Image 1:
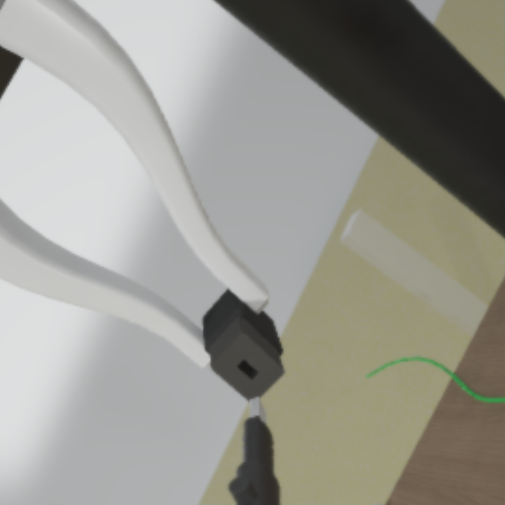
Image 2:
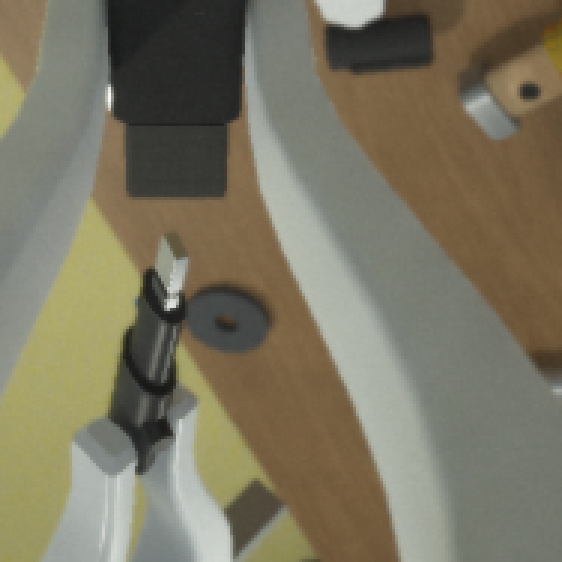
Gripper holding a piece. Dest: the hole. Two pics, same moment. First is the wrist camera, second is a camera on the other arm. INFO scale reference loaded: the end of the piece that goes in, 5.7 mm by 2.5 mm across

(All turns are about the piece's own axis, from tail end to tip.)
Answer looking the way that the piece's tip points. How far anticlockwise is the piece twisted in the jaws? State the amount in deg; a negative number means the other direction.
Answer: 22
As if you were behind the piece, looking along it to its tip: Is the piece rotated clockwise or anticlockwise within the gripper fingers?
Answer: Anticlockwise
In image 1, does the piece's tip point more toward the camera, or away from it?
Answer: Away
